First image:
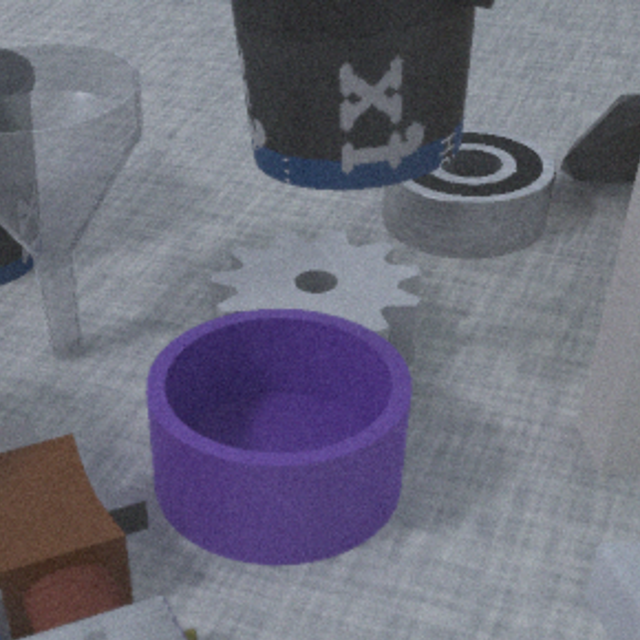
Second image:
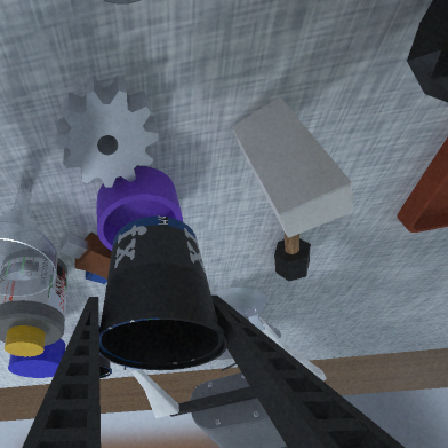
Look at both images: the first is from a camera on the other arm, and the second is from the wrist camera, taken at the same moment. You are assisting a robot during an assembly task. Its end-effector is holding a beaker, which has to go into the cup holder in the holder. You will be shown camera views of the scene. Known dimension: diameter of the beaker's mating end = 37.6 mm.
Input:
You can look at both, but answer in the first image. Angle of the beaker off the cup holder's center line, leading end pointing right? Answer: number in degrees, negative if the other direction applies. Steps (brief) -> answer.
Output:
Leading end at [356, 145]
20 mm back along its center line: [353, 31]
If it were straight, that would be at [362, 33]
The difference has a component of 8.9 px left
At about 5.89 px/mm, that's 8.9 / 5.89 = 1.5 mm
Its tail end leans asin(1.5 / 20) = 4° that way, so its leading end points right
Answer: 4
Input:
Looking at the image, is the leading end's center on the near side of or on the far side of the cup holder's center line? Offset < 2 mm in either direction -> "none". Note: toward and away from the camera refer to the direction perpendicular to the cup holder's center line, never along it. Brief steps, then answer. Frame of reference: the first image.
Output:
The first image: leading end at [356, 145], cup holder at [277, 380]
The second image: leading end at [154, 247], cup holder at [139, 229]
Let g be the gap along the axis, d the offset away from the first image's camera, and s the offset to the right in the first image
s ≈ 13.1 mm
In the first image it looks 42.6 mm out along the axis: 0.81 g + 0.59 d - 0.02 s = 42.6
In the second image it looks 9.0 mm out along the axis: 0.71 g - 0.66 d - 0.23 s = 9.0
Solving: g = 37.1 mm, d = 21.7 mm
Answer: Far side
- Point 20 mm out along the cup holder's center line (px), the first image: [278, 290]
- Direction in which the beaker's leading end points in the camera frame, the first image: [0.12, 0.75, 0.65]
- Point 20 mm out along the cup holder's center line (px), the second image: [143, 254]
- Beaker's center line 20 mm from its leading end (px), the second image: [155, 283]
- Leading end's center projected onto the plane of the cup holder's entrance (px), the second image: [145, 194]
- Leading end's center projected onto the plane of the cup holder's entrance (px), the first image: [346, 318]
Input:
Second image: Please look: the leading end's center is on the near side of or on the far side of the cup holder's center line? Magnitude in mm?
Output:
24.8 mm to the near side
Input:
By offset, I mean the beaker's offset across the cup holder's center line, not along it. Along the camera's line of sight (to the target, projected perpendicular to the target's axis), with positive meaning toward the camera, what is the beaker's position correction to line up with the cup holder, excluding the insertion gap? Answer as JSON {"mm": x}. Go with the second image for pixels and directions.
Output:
{"mm": -24.8}
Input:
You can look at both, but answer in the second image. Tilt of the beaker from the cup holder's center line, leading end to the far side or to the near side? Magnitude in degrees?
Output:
1 deg to the far side
